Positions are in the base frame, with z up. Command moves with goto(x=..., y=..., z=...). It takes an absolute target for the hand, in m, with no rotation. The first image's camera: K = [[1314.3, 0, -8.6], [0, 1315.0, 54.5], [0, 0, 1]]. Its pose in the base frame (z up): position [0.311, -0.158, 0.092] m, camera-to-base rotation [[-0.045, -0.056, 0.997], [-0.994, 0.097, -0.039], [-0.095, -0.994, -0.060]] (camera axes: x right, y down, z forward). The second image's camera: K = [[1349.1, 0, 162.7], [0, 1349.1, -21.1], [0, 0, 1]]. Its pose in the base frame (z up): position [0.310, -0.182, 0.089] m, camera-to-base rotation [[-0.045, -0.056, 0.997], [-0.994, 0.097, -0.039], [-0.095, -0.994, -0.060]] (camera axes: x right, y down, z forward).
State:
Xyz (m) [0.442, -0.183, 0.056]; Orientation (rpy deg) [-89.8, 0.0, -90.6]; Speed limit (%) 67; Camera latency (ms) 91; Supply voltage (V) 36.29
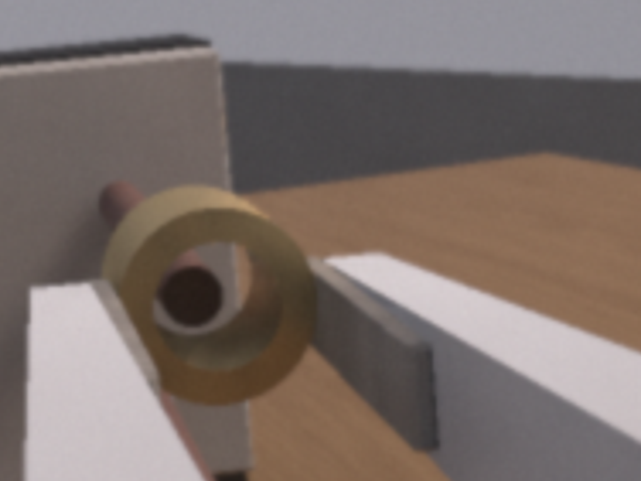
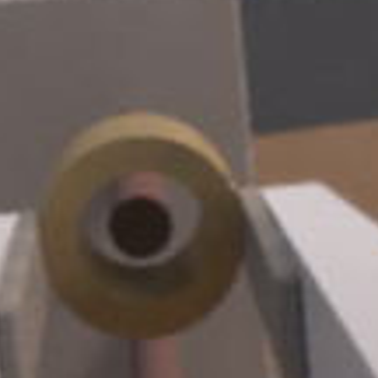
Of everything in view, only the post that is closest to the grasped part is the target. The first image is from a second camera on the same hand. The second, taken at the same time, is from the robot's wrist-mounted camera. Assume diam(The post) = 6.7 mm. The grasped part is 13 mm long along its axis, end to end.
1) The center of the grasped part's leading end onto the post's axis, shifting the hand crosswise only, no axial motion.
goto(x=0.442, y=-0.183, z=0.054)
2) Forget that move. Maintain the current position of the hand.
goto(x=0.442, y=-0.183, z=0.056)
